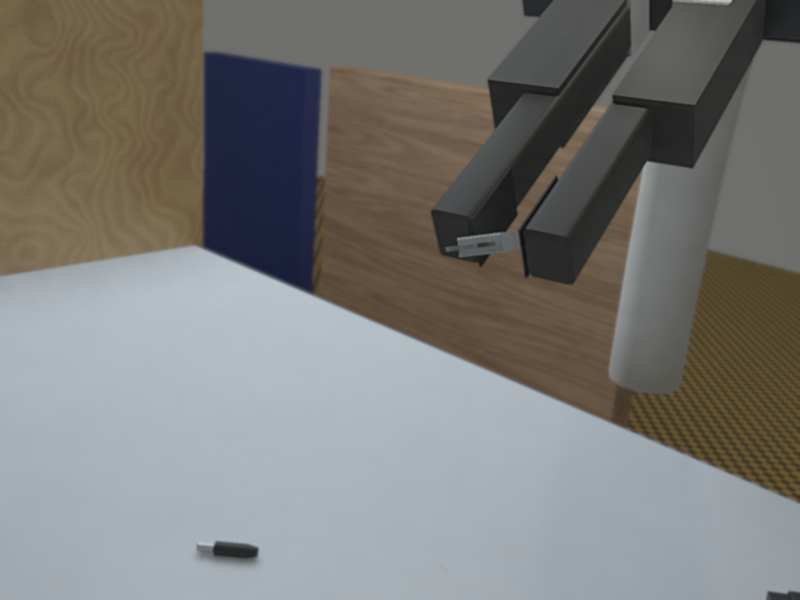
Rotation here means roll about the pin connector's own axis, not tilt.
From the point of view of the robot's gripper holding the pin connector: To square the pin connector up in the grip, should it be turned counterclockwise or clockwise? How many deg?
counterclockwise, 18 deg

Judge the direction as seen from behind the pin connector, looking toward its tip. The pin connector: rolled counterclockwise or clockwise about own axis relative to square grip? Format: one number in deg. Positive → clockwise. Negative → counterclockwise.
18

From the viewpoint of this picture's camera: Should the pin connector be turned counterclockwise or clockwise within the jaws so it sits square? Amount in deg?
clockwise, 18 deg

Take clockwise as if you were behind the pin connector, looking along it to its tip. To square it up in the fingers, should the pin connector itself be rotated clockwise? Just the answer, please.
no
